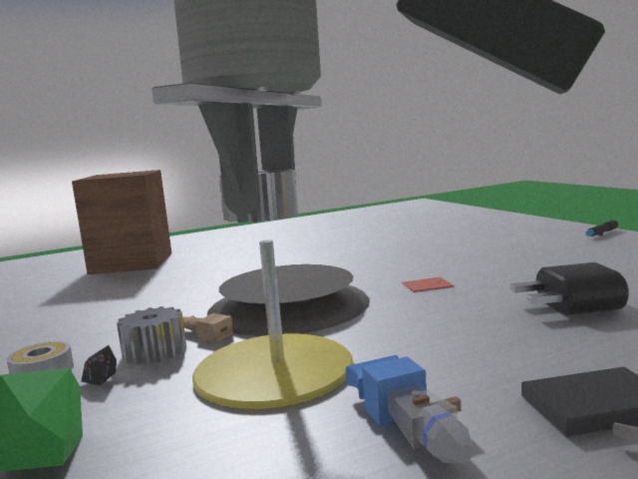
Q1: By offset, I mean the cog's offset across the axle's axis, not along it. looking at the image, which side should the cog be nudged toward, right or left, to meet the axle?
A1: right
